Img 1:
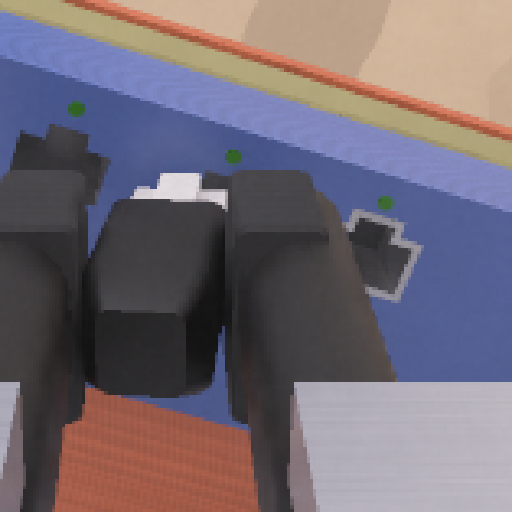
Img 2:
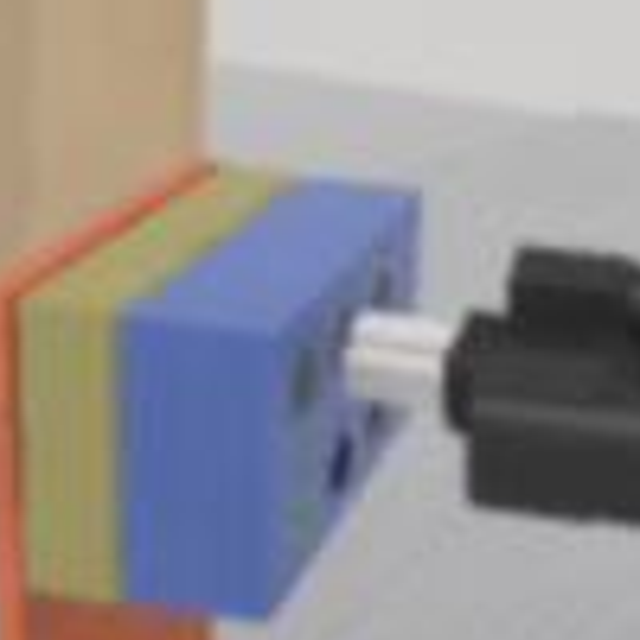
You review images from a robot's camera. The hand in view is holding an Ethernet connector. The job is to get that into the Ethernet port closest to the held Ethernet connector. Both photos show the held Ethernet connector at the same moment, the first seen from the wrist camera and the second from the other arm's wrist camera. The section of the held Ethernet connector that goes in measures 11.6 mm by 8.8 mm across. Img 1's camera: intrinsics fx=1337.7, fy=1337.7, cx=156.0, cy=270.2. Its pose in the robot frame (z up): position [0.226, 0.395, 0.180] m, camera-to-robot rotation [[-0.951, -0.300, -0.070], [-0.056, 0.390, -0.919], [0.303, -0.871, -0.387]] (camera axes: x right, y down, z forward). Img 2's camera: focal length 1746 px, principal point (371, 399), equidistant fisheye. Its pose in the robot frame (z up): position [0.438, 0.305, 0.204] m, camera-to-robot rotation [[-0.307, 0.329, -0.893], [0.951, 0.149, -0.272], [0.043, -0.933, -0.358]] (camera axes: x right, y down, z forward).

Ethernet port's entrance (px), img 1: (212, 215)
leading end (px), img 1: (181, 213)
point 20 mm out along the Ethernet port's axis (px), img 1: (218, 278)
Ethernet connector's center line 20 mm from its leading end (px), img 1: (164, 271)
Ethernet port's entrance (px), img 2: (345, 342)
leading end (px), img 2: (358, 352)
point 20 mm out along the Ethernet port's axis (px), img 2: (479, 359)
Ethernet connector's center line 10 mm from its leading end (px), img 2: (424, 364)
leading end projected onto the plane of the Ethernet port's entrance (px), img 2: (337, 350)
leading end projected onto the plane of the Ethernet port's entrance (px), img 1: (181, 204)
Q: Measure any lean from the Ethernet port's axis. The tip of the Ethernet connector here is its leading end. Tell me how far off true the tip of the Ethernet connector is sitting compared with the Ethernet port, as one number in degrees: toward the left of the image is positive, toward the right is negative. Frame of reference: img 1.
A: -6.4°
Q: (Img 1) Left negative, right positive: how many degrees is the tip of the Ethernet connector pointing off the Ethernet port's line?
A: 6.4°
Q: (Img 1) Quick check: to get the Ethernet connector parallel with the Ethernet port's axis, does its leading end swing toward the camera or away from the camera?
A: toward
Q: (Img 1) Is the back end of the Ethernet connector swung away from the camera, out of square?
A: No
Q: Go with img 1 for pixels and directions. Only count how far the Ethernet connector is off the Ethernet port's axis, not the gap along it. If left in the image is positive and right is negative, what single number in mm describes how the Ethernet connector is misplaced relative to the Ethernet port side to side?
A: +4.0 mm
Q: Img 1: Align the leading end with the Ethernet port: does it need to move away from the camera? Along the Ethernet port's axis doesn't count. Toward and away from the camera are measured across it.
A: yes
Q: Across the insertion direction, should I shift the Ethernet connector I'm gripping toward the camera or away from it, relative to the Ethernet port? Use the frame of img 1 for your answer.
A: I should shift it away from the camera.
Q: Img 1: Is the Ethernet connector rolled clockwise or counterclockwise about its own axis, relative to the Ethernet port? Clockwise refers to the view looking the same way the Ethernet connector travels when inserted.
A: counterclockwise
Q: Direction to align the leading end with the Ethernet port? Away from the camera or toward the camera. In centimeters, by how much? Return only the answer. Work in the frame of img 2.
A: 0.42 cm away
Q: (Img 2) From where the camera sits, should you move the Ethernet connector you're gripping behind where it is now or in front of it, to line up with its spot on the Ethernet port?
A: Behind
